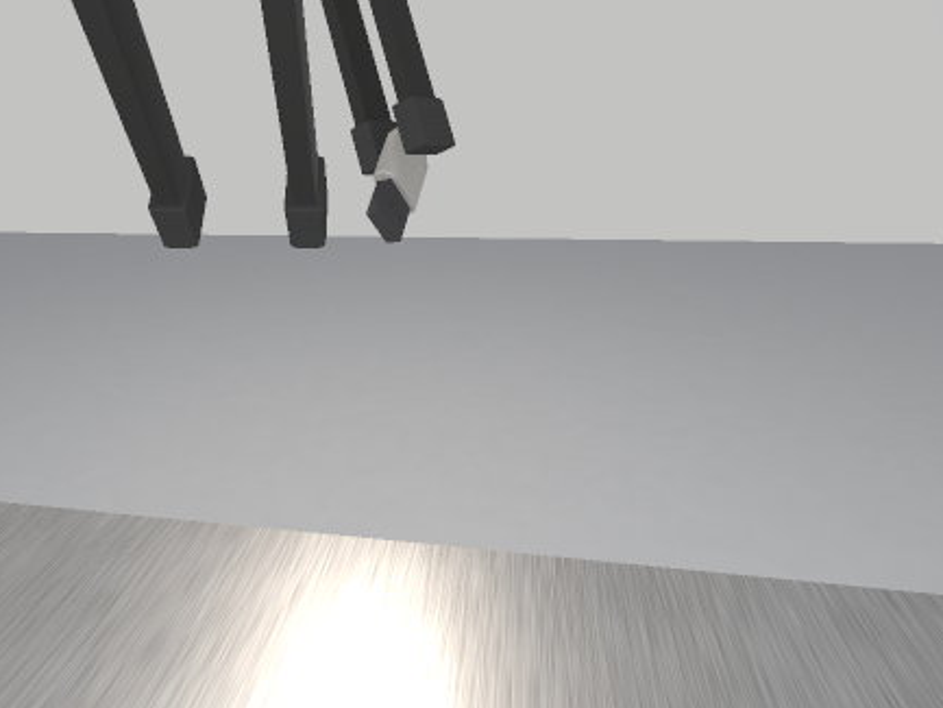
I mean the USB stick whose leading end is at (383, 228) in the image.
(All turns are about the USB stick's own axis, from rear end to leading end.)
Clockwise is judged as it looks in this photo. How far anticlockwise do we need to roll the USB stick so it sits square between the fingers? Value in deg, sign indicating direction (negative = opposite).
+15
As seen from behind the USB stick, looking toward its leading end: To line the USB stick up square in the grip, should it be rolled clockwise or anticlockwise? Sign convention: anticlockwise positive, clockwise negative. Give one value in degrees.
-15
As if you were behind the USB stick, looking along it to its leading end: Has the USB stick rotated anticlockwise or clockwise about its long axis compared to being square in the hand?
Anticlockwise
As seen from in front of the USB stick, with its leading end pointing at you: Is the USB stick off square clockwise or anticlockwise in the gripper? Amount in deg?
Clockwise, 15°
